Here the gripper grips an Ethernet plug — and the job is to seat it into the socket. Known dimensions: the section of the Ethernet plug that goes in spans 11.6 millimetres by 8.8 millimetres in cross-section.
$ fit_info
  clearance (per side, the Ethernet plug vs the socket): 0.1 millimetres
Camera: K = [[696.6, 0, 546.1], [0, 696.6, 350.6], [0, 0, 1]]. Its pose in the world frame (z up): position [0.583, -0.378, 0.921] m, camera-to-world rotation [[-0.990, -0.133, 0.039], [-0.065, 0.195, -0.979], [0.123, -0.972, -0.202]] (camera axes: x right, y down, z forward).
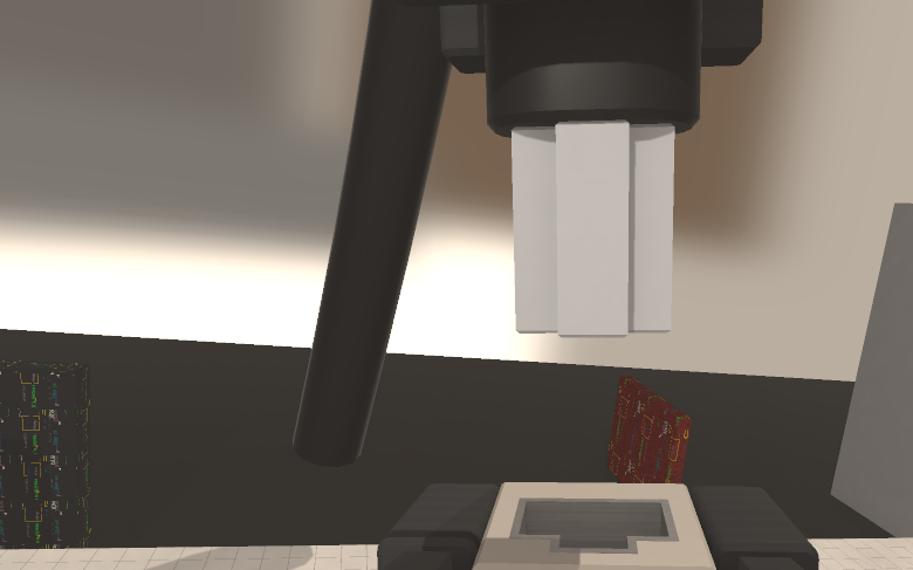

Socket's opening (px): [593, 518]
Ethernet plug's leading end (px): [592, 327]
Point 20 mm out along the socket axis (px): [592, 278]
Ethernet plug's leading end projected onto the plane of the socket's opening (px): [593, 518]
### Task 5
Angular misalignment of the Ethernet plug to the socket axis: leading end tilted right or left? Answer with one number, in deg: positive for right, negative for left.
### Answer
0.0
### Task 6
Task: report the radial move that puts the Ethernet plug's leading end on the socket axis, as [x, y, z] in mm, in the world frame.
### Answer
[0.0, 0.0, 0.0]
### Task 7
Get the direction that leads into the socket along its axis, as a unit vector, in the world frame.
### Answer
[-0.14, 0.02, -0.99]
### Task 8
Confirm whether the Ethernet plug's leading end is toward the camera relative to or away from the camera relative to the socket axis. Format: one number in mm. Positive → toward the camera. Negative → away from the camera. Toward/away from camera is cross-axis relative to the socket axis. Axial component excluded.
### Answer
0.0
